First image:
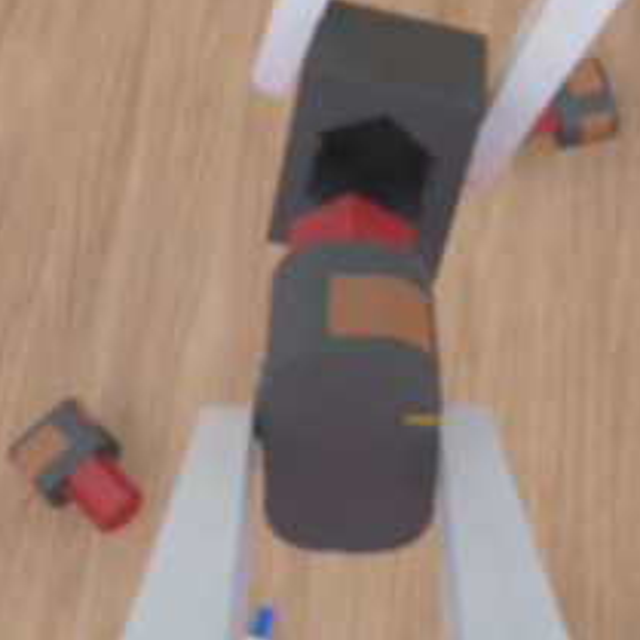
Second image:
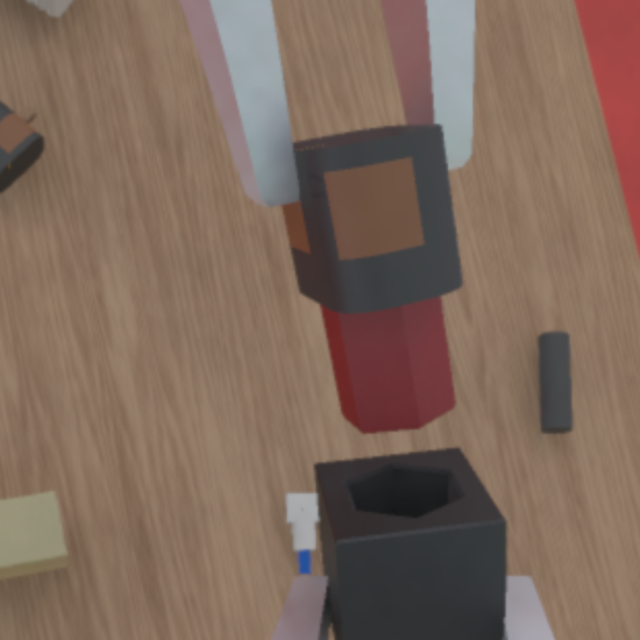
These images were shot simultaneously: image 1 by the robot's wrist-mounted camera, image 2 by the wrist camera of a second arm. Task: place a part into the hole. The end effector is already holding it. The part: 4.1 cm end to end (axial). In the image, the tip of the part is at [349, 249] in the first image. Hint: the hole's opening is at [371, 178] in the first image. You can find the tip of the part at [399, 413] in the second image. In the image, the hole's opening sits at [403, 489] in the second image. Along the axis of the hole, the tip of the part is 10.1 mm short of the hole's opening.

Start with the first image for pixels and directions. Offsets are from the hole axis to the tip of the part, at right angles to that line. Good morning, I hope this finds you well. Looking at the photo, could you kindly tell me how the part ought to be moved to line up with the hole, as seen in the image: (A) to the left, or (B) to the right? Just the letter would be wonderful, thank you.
B
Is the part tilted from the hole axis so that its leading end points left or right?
left
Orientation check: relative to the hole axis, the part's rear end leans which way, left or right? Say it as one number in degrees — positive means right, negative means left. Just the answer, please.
+6.3
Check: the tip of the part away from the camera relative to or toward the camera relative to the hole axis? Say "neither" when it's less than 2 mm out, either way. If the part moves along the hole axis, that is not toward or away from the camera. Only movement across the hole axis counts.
away
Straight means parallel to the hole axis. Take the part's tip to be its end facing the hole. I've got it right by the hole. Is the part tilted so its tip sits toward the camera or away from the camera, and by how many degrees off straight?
Tip toward the camera, 3.7°
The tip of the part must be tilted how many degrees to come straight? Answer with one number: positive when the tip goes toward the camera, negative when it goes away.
-3.7°
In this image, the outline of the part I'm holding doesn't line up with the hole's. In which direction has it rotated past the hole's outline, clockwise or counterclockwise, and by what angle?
Counterclockwise, 10.5°.
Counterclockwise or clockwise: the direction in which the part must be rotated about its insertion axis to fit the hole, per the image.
clockwise
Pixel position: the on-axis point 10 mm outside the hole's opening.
[365, 212]
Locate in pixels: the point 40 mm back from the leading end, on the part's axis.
[350, 454]
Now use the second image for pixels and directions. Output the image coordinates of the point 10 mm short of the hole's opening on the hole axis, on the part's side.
[401, 428]
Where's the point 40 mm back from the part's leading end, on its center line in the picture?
[352, 141]
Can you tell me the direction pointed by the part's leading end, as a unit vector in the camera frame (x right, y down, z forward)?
[0.15, 0.90, 0.41]
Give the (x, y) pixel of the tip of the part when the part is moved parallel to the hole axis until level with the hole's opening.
[401, 472]
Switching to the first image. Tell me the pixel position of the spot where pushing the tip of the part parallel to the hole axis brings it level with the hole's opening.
[356, 214]
